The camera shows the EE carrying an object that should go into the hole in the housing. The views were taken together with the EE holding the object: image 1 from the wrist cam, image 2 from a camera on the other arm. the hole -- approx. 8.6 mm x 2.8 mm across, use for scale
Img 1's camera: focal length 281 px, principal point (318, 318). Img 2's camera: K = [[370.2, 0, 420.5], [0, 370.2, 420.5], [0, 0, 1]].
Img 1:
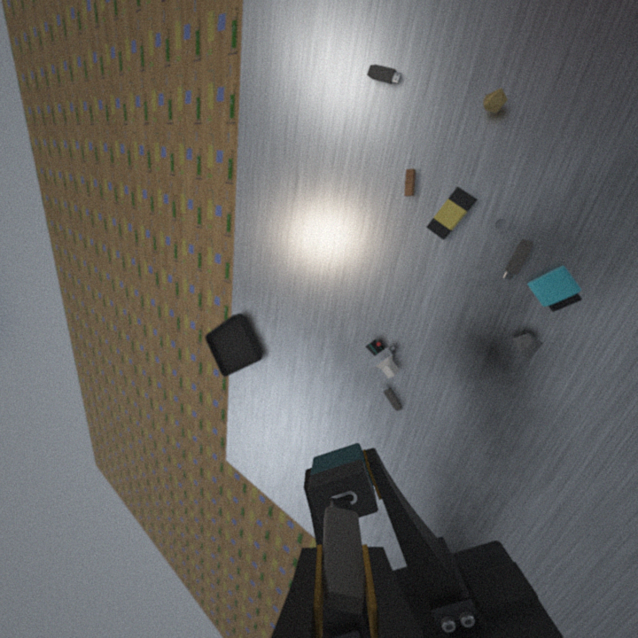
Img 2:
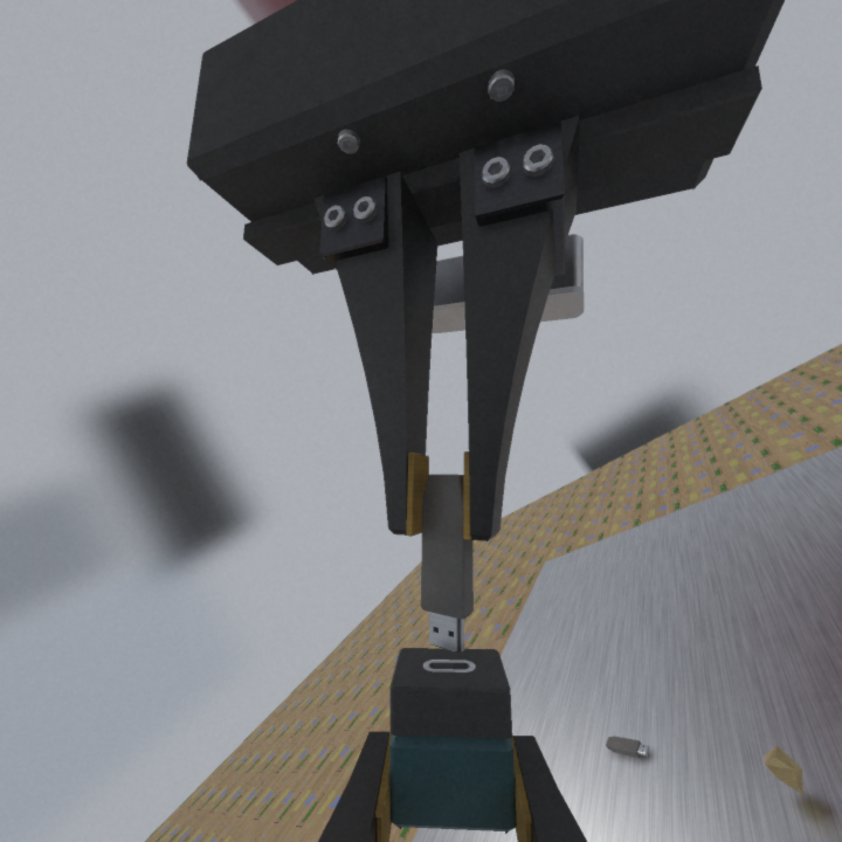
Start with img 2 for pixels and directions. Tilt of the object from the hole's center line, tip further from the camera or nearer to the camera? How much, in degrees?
nearer, 1°

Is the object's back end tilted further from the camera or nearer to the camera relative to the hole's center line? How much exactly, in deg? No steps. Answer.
further, 1°

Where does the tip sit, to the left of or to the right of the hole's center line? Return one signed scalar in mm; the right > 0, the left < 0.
0

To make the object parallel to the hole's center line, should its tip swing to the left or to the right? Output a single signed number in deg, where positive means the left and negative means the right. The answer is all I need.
-2

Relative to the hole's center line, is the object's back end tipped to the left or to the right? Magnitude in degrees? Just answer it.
right, 2°

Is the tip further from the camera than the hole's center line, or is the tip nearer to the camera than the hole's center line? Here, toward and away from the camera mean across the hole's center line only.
further

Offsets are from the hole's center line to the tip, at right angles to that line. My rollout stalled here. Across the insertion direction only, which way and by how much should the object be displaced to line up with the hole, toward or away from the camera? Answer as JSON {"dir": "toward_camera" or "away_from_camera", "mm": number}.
{"dir": "toward_camera", "mm": 1}

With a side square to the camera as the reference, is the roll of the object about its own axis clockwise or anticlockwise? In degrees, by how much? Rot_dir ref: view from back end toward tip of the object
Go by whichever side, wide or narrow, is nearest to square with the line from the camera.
clockwise, 30°

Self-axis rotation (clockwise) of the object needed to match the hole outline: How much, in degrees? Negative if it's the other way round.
-30

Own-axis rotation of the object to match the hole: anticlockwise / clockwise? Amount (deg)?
anticlockwise, 30°

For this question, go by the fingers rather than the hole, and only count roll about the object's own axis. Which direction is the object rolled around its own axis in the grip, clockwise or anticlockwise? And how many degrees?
clockwise, 13°
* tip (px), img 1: (340, 502)
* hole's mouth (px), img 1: (342, 500)
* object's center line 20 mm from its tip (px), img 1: (342, 547)
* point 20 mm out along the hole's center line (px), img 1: (344, 544)
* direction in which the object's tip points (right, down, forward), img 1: [0.05, 0.00, 1.00]
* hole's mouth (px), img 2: (449, 666)
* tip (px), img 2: (446, 647)
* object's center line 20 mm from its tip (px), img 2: (446, 548)
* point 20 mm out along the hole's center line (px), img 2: (446, 564)
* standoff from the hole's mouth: 3 mm
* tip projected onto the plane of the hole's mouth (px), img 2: (446, 662)
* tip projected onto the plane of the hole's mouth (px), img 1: (340, 496)

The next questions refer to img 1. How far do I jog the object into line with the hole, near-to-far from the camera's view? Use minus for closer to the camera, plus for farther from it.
+1 mm

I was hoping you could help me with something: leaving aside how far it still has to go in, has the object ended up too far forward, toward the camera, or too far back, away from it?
forward
